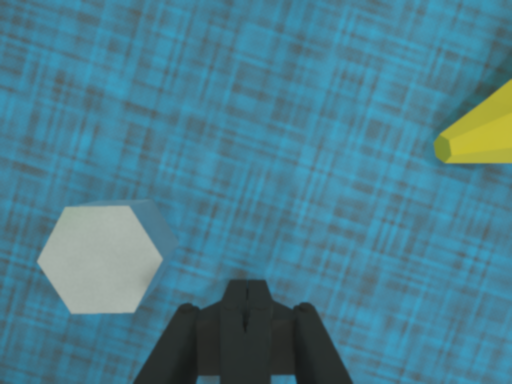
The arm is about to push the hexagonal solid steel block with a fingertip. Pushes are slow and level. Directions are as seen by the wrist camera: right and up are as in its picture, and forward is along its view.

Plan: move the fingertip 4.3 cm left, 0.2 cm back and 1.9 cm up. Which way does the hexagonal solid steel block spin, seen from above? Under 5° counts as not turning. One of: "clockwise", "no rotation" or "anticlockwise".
no rotation

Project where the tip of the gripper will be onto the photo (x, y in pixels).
(148, 258)

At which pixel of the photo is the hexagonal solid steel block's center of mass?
(115, 251)
